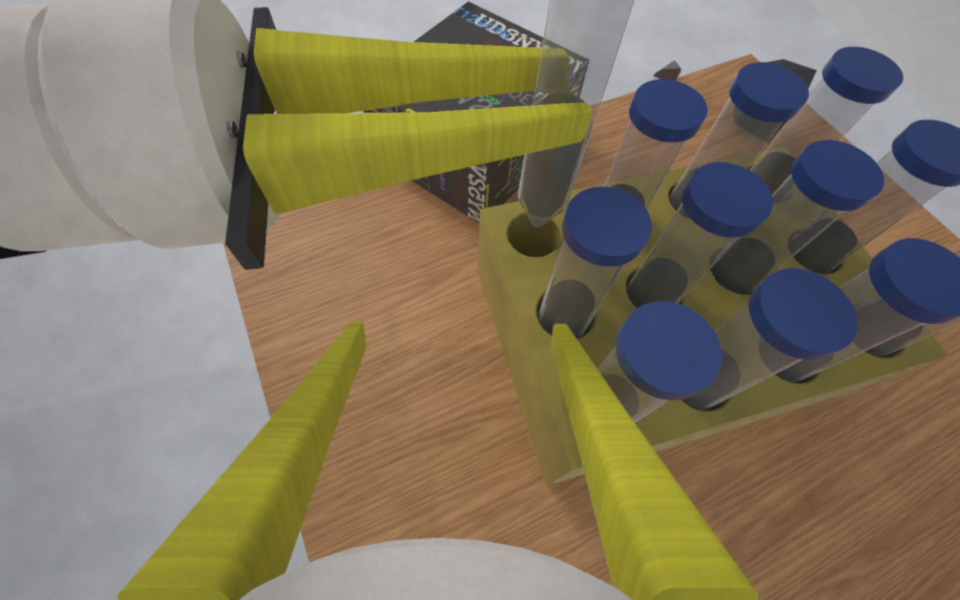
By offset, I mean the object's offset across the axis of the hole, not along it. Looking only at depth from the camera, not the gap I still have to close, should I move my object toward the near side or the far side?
Toward the near side.
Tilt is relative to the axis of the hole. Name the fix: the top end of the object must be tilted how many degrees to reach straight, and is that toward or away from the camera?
2 degrees away from the camera
